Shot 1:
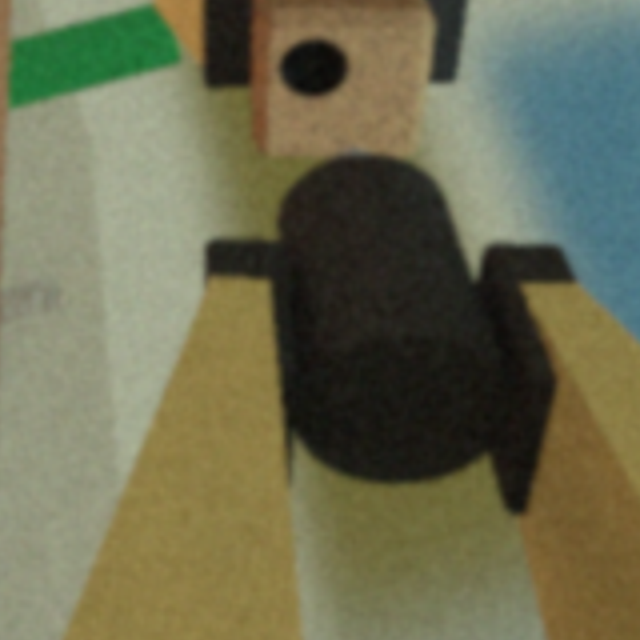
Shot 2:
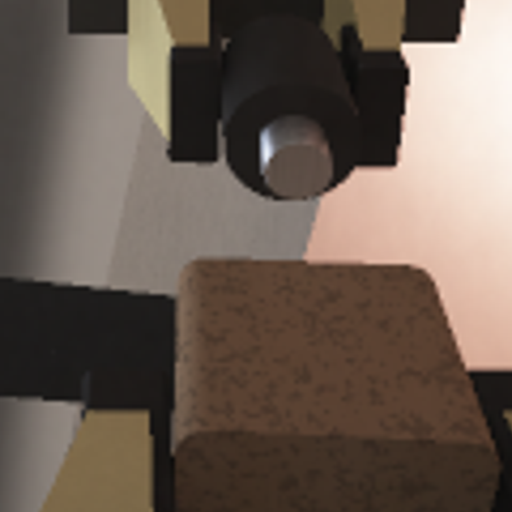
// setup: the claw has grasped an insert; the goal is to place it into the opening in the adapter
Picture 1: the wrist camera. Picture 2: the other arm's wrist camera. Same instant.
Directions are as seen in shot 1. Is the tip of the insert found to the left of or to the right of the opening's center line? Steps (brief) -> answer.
Leading end at [353, 177], opening at [313, 68]
Gap along the axis ≈ 28.8 mm
Pushed straight in, it lands at [328, 58]
Its miss has a component of 16.4 px to the right
Scale that way ≈ 5.98 px/mm
Offset = 16.4 / 5.98 = 2.7 mm
Answer: Right
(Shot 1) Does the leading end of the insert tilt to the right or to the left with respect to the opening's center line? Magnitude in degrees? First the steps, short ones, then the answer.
Leading end at [353, 177]
30 mm back along its center line: [394, 377]
If it were straight, that would be at [394, 377]
The difference has a component of 0.0 px to the left
At about 9.66 px/mm, that's 0.0 / 9.66 = 0.0 mm
Its tail end leans asin(0.0 / 30) = 0° that way
Answer: 0 deg
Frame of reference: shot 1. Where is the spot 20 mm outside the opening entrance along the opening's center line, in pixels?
[327, 147]
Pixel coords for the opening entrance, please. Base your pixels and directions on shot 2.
[341, 318]
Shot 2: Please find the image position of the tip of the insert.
[298, 172]
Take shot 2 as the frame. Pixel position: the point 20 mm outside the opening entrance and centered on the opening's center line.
[320, 219]
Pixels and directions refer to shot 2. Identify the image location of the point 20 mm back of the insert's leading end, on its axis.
[285, 106]
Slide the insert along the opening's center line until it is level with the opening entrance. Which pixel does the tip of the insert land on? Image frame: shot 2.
[323, 304]
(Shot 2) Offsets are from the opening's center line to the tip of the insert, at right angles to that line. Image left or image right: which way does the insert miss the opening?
Image left
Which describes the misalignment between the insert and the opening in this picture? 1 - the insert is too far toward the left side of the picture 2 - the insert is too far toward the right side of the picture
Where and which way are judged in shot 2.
1
